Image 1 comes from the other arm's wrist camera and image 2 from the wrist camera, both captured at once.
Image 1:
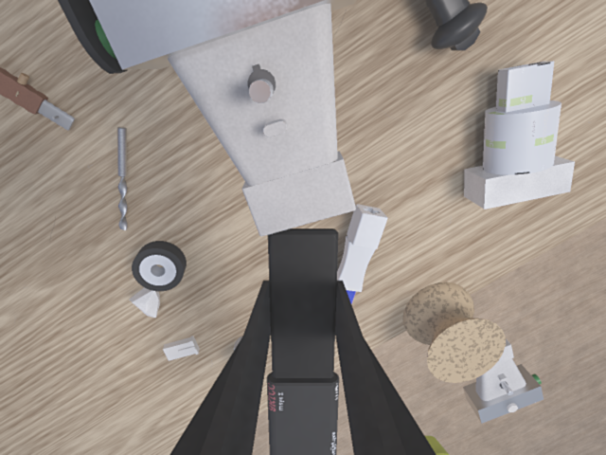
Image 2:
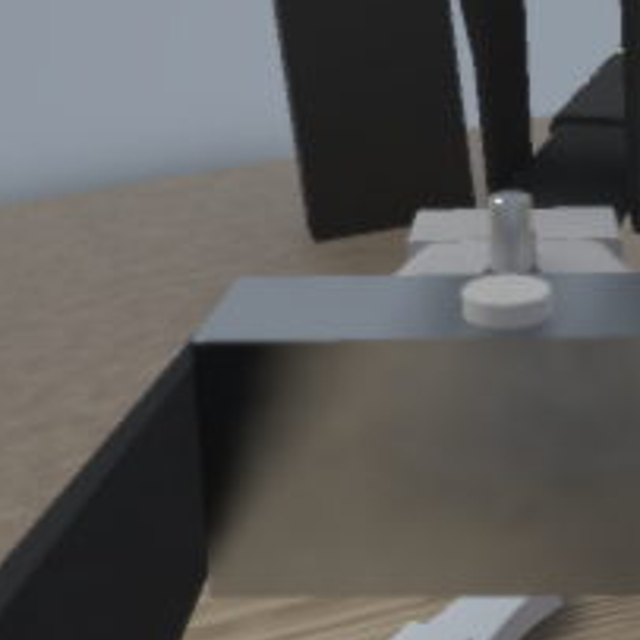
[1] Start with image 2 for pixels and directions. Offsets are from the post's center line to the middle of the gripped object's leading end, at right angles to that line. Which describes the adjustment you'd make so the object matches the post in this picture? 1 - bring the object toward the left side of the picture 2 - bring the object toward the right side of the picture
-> 2
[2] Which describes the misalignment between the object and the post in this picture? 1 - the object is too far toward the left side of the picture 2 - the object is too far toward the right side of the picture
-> 1
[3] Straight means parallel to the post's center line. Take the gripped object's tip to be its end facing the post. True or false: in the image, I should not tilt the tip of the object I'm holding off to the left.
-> True
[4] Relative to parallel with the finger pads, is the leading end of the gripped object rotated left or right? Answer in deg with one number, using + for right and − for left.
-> 0
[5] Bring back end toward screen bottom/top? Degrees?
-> Toward screen bottom, 6°
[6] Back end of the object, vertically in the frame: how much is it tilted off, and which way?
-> 6°, up
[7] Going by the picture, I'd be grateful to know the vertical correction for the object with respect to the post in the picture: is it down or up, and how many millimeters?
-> Down, 2 mm
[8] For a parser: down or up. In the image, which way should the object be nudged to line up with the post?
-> down
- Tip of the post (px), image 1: (302, 229)
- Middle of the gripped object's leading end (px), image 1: (307, 217)
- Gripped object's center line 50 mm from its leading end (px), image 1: (251, 40)
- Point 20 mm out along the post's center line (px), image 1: (302, 165)
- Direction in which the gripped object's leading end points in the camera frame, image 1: [0.28, 0.88, 0.39]
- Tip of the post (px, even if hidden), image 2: (533, 244)
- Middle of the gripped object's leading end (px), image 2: (516, 243)
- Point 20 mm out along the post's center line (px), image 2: (492, 299)
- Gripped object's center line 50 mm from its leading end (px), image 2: (511, 381)
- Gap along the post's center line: 5 mm
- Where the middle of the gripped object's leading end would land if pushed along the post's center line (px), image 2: (524, 232)
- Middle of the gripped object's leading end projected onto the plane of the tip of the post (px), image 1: (307, 231)
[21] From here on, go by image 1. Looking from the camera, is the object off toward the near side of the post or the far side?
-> Near side
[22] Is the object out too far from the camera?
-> No
